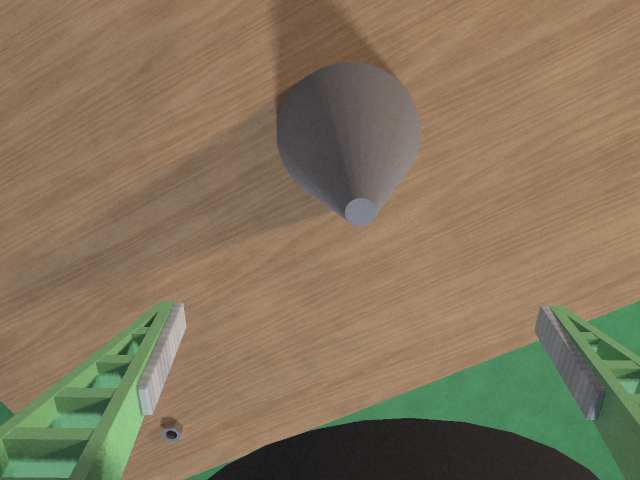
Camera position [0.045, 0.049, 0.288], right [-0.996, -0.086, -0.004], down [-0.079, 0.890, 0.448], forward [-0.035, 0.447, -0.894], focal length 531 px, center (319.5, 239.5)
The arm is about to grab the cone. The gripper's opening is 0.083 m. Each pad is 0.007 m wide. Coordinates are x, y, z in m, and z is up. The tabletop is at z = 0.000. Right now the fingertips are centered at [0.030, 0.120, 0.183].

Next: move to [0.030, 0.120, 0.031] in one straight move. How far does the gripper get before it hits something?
About 0.133 m
